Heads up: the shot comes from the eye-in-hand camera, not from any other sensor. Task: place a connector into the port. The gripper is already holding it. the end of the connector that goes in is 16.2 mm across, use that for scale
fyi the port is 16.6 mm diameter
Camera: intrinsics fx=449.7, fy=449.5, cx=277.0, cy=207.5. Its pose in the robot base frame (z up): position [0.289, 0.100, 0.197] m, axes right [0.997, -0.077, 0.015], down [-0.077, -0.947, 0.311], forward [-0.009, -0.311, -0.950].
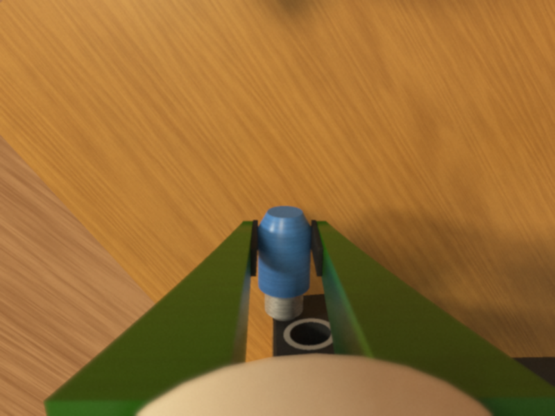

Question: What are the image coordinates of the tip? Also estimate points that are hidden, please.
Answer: (283, 313)
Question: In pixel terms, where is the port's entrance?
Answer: (310, 333)
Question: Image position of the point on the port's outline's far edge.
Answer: (308, 321)
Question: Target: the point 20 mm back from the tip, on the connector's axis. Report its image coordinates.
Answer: (284, 271)
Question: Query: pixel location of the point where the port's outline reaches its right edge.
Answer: (330, 331)
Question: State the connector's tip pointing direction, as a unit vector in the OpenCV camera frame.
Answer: [-0.01, 0.94, 0.34]
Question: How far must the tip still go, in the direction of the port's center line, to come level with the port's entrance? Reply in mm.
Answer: 2 mm
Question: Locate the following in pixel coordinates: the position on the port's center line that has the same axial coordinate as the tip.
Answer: (310, 330)
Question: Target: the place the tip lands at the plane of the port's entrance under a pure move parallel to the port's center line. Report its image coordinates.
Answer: (283, 316)
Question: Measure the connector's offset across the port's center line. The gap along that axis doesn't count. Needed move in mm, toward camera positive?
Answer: 14 mm
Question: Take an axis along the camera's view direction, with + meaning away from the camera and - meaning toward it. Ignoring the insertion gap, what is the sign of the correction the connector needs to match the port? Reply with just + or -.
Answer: -
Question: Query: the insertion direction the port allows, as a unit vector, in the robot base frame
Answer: [0.00, -1.00, 0.00]
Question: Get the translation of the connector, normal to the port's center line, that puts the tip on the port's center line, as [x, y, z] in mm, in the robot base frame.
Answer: [10.1, 0.0, 13.9]
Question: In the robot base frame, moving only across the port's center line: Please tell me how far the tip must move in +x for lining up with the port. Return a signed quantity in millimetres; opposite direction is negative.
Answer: 10
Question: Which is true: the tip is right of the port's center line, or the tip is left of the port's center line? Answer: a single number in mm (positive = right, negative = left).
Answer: -10
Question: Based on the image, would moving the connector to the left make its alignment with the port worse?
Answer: Yes
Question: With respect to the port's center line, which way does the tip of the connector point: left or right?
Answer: left
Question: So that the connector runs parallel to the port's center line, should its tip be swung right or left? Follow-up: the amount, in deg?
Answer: 5° right
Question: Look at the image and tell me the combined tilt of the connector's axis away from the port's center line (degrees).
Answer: 5
